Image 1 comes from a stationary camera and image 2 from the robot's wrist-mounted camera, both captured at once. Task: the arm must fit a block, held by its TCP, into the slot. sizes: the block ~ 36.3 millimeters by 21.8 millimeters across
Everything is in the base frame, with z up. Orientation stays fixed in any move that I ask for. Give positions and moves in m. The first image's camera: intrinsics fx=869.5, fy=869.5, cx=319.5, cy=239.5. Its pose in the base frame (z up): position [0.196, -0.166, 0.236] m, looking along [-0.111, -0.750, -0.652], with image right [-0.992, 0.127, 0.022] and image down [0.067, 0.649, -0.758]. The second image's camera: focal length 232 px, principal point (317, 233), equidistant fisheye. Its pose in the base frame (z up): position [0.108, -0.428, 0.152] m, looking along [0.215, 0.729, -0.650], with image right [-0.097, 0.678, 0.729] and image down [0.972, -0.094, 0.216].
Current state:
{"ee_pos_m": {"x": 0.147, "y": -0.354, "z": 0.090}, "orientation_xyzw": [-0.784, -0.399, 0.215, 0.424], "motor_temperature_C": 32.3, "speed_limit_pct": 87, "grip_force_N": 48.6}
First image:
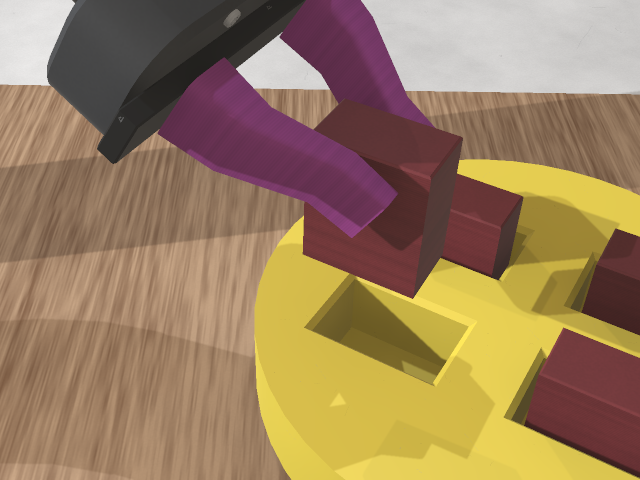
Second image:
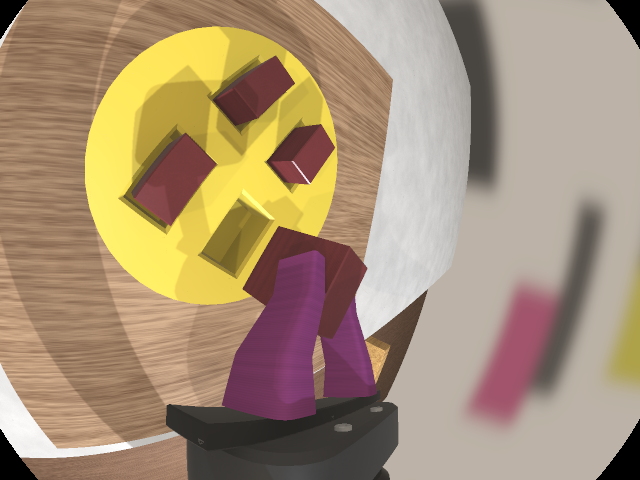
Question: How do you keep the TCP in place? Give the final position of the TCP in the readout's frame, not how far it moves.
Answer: {"x": 0.147, "y": -0.354, "z": 0.090}
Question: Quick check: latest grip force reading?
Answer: 48.6 N
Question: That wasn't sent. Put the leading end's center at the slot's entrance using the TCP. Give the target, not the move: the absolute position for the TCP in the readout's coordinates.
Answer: {"x": 0.138, "y": -0.356, "z": 0.057}
